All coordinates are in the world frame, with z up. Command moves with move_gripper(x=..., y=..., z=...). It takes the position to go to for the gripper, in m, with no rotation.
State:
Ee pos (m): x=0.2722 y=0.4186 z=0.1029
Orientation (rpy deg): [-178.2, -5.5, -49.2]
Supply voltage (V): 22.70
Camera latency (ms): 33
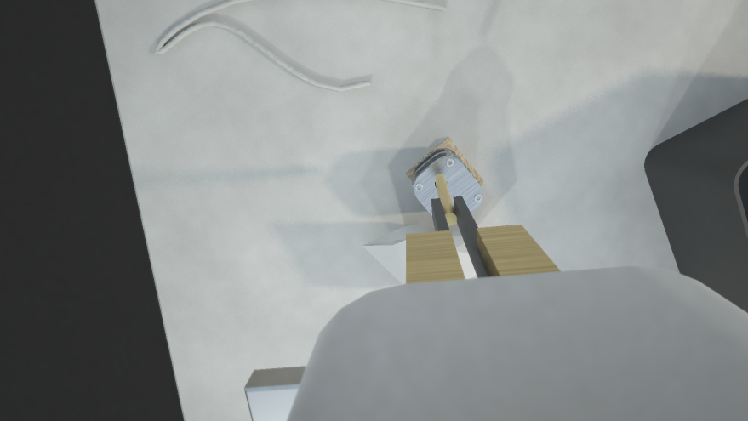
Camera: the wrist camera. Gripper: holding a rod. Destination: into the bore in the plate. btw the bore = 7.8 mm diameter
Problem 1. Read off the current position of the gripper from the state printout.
x=0.2722 y=0.4186 z=0.1029

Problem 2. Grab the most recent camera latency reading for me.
33 ms
